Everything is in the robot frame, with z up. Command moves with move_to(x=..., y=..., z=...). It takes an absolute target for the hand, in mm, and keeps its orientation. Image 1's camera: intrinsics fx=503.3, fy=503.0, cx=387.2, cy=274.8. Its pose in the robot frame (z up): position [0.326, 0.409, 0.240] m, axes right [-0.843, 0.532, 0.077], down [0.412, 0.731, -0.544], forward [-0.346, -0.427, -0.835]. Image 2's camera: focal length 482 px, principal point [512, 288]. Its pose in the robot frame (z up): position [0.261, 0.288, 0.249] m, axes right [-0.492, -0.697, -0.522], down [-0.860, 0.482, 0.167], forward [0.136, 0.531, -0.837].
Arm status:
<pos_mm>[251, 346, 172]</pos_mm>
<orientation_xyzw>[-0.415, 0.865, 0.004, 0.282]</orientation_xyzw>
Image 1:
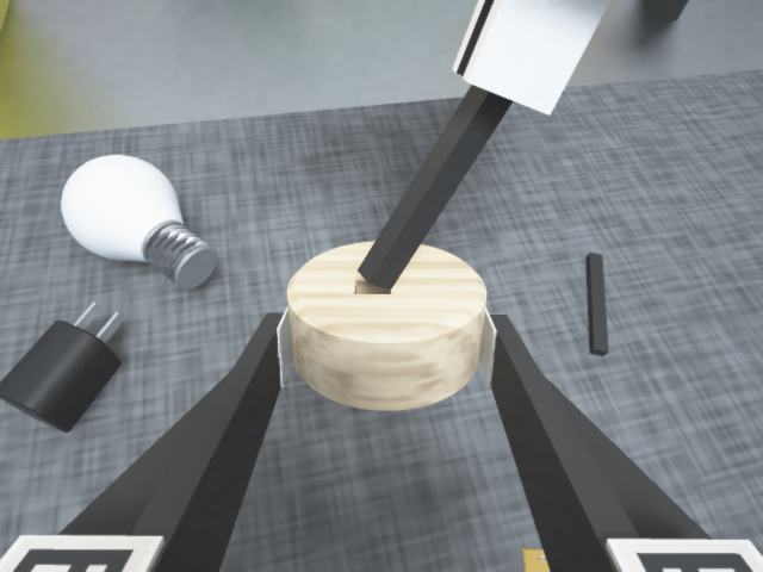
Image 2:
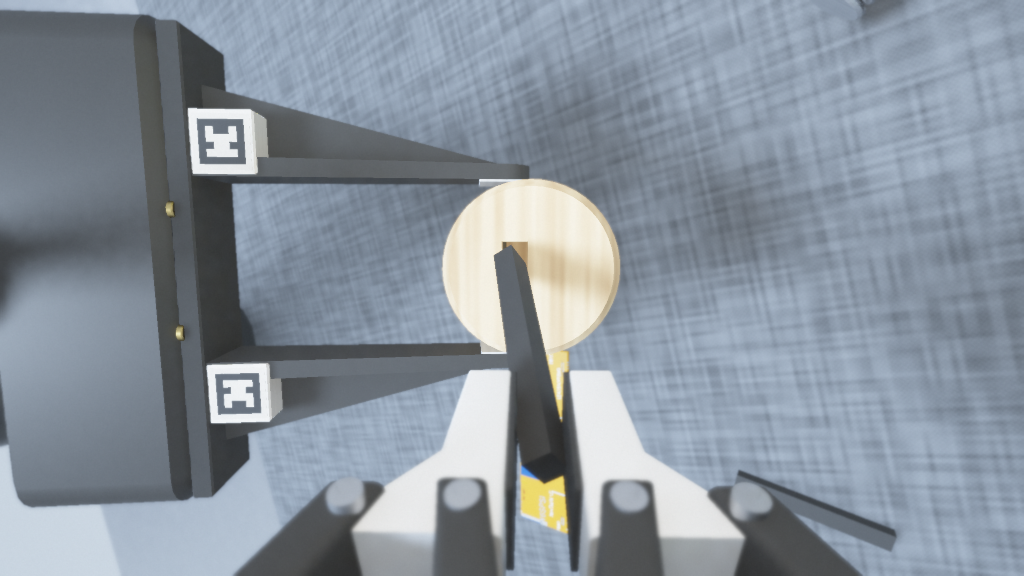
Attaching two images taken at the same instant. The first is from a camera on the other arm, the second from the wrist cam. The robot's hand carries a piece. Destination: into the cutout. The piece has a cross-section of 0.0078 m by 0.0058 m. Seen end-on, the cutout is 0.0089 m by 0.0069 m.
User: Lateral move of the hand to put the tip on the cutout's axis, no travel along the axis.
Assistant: move_to(x=251, y=345, z=171)

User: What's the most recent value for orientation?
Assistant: [-0.415, 0.865, 0.004, 0.282]
